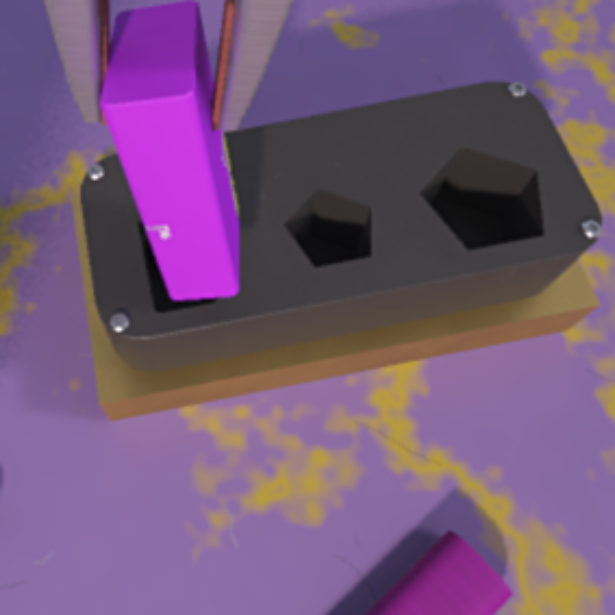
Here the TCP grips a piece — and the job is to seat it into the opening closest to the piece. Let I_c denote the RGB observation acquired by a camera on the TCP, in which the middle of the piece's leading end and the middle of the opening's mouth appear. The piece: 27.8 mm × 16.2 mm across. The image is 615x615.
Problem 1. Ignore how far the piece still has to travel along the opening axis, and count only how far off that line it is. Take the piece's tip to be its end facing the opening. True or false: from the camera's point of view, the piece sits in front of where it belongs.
True
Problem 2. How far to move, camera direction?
4.9 mm away from the camera.
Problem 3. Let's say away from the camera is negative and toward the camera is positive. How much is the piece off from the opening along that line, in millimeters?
+4.9 mm
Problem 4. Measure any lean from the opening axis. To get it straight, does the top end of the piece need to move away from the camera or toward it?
Toward
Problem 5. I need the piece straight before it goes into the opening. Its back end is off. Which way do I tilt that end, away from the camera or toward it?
Toward the camera.
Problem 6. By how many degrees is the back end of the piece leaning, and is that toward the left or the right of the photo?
7°, toward the left.
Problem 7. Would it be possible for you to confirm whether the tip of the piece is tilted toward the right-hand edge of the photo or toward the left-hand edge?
It is tilted toward the right-hand edge.
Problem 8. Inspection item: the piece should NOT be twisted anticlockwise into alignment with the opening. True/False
False
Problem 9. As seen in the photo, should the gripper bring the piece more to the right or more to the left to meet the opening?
It should bring it more to the left.
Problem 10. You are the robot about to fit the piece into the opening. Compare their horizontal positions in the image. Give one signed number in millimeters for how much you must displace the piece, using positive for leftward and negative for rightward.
+7.4 mm
